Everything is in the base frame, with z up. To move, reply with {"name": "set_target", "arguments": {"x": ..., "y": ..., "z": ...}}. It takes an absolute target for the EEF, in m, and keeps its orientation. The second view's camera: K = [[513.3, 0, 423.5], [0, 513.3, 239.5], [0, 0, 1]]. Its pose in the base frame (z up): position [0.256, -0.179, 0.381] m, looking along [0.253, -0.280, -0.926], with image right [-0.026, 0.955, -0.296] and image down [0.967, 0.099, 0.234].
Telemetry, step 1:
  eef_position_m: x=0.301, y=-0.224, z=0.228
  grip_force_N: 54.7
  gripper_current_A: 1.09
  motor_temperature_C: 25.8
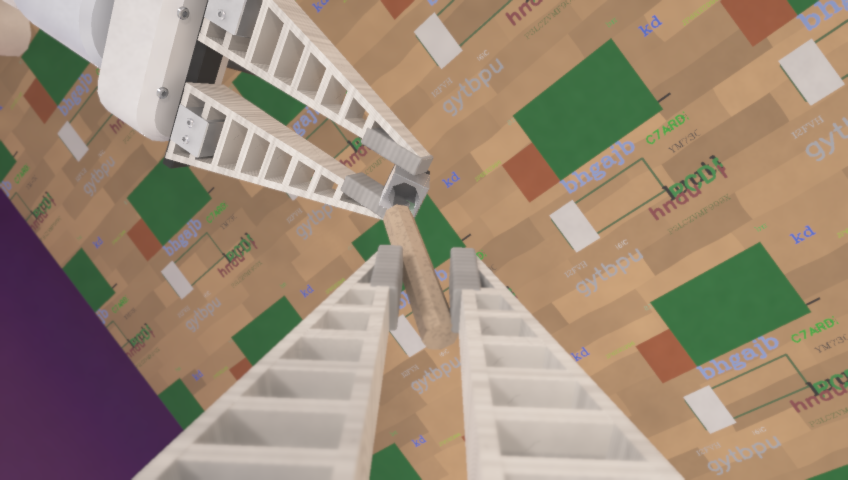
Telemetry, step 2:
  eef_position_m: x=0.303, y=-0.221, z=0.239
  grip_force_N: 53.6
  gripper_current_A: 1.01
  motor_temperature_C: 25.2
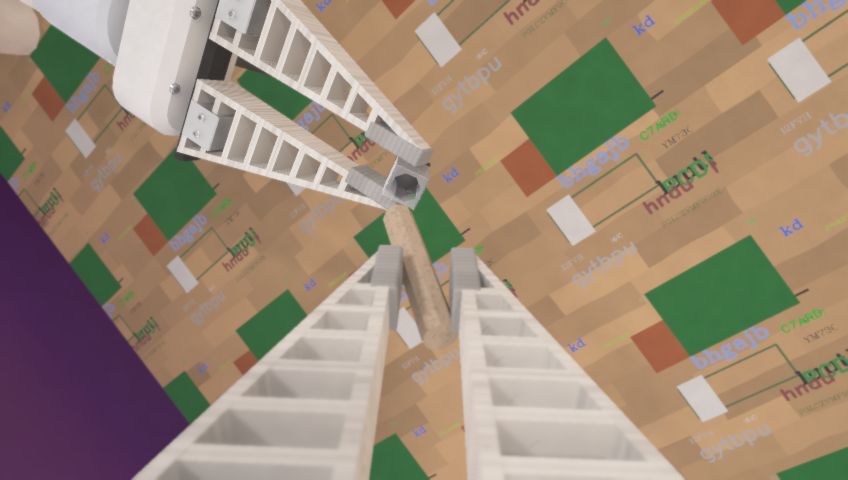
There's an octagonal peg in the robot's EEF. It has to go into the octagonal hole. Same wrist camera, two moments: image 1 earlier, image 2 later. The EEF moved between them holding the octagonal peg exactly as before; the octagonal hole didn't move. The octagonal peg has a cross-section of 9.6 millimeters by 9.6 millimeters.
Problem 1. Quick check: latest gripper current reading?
1.01 A
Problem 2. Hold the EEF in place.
{"name": "set_target", "arguments": {"x": 0.303, "y": -0.221, "z": 0.239}}
